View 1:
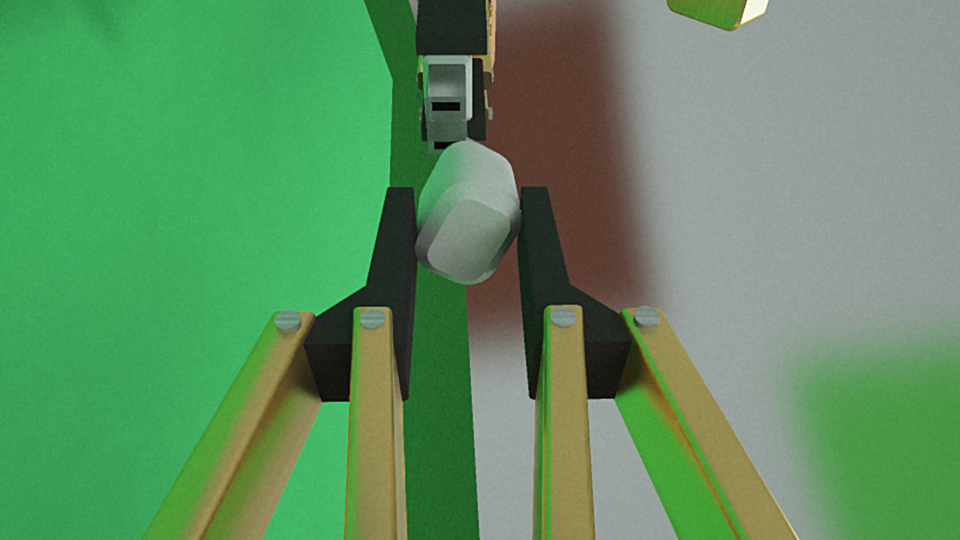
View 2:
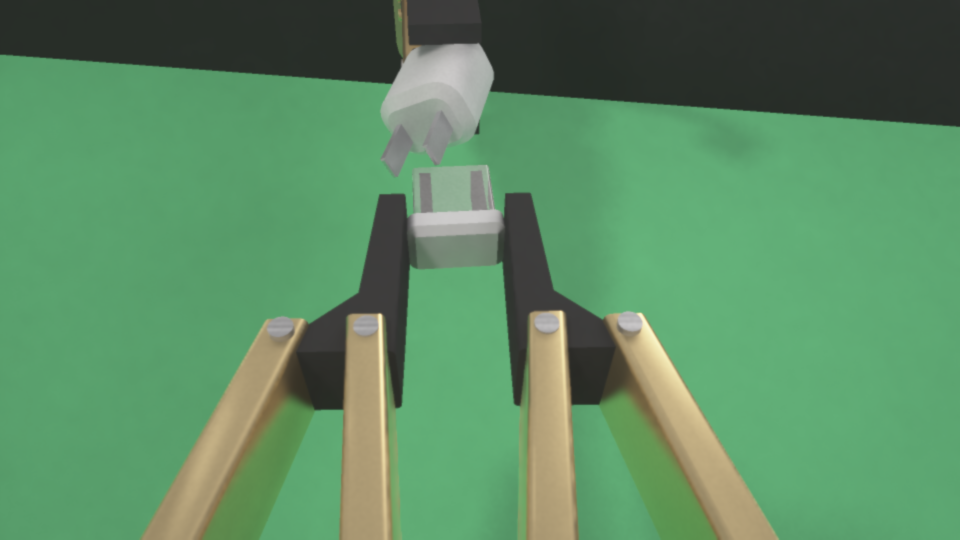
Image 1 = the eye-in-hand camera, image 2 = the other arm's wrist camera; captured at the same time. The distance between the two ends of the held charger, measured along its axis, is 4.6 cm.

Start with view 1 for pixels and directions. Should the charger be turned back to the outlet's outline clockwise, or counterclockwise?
counterclockwise
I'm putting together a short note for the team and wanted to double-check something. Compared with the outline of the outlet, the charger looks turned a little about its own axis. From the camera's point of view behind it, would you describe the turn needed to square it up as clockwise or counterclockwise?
Counterclockwise
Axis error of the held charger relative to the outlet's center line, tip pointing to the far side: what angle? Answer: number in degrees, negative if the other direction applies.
16.7
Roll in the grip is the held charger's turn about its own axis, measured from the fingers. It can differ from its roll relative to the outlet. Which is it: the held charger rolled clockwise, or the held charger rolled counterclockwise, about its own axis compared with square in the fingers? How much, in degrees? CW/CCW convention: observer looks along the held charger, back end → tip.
28.0° clockwise
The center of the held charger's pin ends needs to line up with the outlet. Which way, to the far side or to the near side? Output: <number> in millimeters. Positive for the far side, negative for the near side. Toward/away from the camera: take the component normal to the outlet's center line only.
-9.9
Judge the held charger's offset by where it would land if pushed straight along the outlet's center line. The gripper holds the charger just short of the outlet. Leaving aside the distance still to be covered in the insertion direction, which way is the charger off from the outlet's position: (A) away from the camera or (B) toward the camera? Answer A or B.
A
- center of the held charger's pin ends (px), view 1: (464, 163)
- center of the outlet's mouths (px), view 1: (446, 126)
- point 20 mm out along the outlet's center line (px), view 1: (445, 173)
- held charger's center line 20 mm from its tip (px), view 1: (465, 192)
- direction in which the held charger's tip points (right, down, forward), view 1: [-0.04, -0.51, 0.86]
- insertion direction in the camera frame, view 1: [-0.02, -0.74, 0.67]
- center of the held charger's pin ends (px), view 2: (409, 162)
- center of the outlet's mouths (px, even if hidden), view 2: (450, 183)
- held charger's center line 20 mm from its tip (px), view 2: (429, 116)
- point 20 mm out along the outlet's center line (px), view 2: (446, 136)
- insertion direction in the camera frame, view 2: [0.09, 0.73, -0.68]
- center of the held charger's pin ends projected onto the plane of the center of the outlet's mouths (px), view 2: (409, 170)
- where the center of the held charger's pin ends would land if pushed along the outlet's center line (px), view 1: (464, 156)
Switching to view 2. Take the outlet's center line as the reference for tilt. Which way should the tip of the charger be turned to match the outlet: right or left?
Right
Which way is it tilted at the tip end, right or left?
left
